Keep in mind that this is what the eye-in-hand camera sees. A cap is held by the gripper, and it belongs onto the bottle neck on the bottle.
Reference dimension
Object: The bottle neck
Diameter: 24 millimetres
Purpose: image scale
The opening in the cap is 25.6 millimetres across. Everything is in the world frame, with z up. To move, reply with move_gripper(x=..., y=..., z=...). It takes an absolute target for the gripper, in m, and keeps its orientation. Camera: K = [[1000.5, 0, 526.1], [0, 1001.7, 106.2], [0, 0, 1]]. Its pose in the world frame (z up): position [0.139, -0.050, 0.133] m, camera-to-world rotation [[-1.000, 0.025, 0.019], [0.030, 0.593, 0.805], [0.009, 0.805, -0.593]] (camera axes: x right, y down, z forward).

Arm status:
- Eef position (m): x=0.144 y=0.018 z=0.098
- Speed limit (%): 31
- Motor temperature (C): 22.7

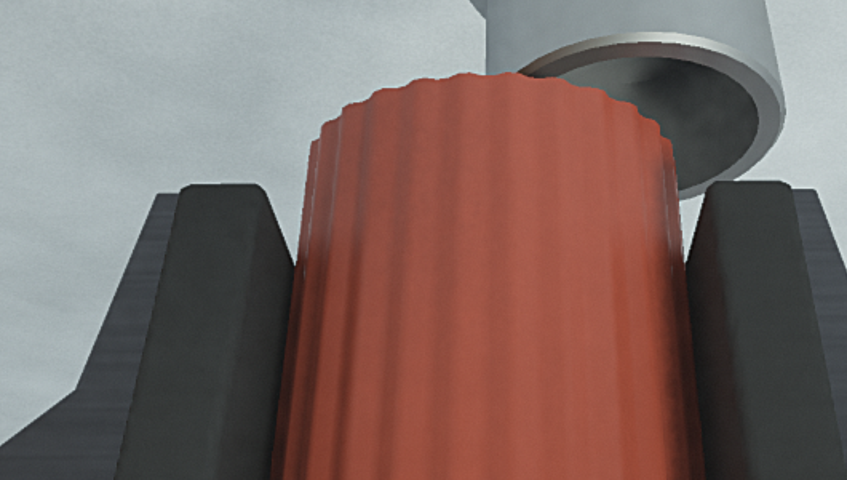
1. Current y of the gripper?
0.018 m
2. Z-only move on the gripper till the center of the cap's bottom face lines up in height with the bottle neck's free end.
move_gripper(x=0.144, y=0.018, z=0.096)
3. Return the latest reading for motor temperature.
22.7 C
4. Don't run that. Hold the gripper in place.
move_gripper(x=0.144, y=0.018, z=0.098)
